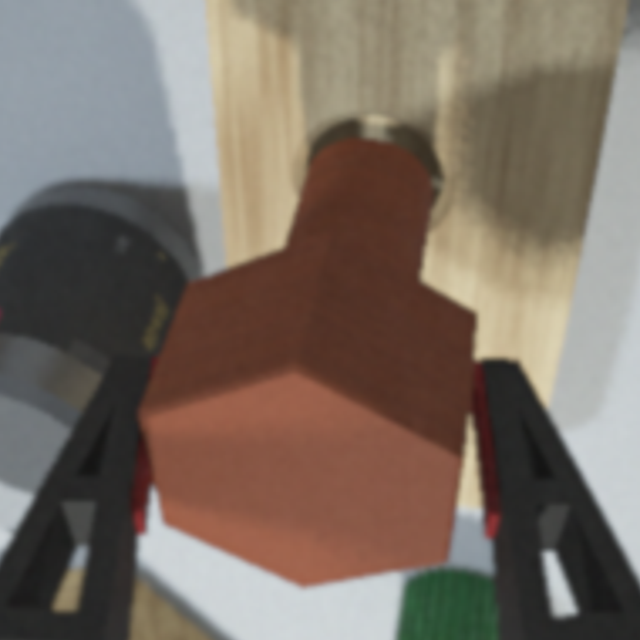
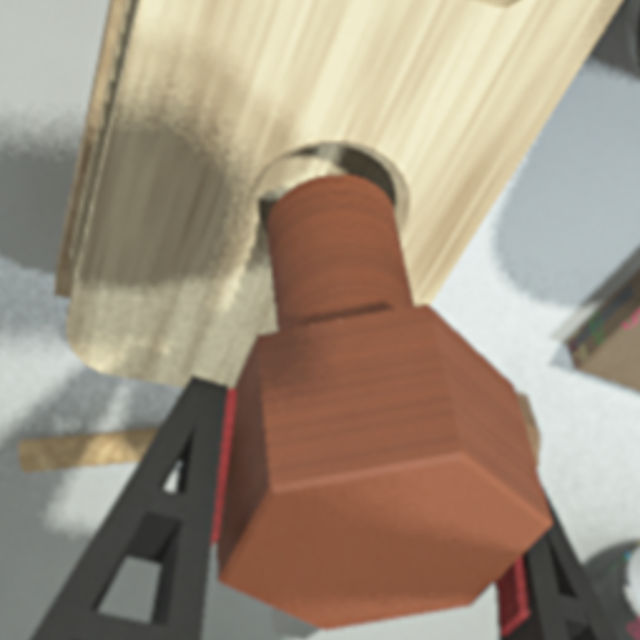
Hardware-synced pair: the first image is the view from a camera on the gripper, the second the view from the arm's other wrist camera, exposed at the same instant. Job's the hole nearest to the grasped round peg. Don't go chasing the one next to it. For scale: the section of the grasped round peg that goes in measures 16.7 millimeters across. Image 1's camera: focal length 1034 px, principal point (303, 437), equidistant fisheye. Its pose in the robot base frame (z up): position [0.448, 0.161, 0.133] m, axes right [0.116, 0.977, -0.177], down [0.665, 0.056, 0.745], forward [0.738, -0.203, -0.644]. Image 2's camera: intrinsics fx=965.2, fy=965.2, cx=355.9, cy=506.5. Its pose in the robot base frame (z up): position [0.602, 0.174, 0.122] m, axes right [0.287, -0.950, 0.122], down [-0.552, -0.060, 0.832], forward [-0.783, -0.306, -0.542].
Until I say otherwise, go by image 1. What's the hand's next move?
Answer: It's lined up and straight, so guide it straight in.
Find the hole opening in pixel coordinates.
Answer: (372, 181)
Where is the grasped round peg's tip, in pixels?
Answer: (369, 187)
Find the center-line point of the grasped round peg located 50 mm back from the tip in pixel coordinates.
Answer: (300, 492)
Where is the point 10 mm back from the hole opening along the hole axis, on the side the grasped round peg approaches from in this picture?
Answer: (362, 227)
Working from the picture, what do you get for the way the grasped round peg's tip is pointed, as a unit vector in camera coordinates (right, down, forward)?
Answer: [0.18, -0.75, 0.64]
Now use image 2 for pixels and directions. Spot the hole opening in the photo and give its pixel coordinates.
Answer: (328, 212)
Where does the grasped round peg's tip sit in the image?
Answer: (330, 222)
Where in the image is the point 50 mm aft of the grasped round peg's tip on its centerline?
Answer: (384, 553)
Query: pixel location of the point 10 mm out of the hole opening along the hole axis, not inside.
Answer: (336, 265)
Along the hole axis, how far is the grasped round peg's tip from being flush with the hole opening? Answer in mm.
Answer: 2 mm
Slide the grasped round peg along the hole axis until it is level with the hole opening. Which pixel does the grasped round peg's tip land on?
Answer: (329, 214)
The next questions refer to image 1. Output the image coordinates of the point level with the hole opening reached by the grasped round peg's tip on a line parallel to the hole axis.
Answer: (371, 179)
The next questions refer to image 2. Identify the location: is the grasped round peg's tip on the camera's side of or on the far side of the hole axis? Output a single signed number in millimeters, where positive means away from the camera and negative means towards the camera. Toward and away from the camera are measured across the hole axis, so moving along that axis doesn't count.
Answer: 0
